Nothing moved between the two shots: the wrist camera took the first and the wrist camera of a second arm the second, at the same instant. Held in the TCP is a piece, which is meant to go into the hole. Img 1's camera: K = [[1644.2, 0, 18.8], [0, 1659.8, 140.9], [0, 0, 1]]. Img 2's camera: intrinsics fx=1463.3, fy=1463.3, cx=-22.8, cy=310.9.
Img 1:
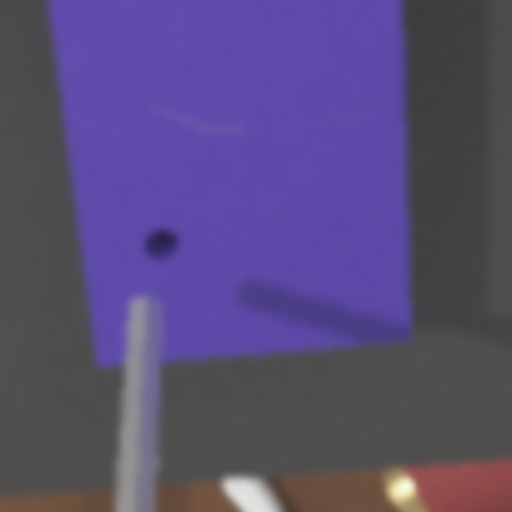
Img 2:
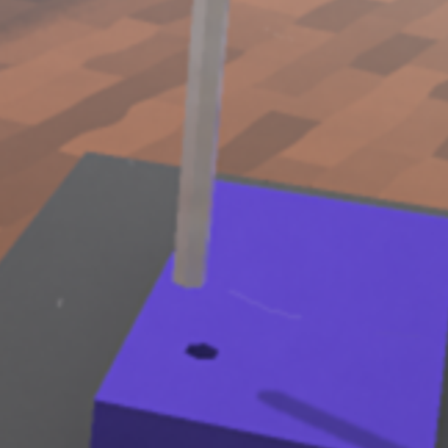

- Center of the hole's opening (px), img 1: [161, 244]
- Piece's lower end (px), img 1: [146, 309]
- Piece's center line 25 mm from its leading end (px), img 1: [137, 472]
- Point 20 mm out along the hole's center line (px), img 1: [167, 362]
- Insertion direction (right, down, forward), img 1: [0.05, -0.47, 0.88]
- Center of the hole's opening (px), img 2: [201, 351]
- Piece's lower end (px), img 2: [189, 283]
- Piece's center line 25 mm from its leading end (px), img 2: [208, 44]
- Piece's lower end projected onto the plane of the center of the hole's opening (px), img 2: [180, 355]
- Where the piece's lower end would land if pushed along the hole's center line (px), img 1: [144, 261]
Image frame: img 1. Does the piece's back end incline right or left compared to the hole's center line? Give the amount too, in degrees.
Left, 3°
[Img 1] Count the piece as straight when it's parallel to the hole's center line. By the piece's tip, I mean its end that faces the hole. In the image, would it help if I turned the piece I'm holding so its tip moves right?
No
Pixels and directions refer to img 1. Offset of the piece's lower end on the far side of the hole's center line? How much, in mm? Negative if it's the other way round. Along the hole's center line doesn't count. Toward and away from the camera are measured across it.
+1.9
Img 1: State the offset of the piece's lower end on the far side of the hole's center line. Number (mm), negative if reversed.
+1.9
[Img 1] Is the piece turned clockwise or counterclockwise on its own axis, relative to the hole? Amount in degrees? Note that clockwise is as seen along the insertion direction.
Unclear from this view: somewhere between 18° clockwise and 21° counterclockwise. I'd look again from closer, or from another side.
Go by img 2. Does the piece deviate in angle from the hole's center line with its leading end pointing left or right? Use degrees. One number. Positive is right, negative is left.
+2
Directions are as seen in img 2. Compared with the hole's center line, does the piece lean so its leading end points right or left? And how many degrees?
Right, 2°
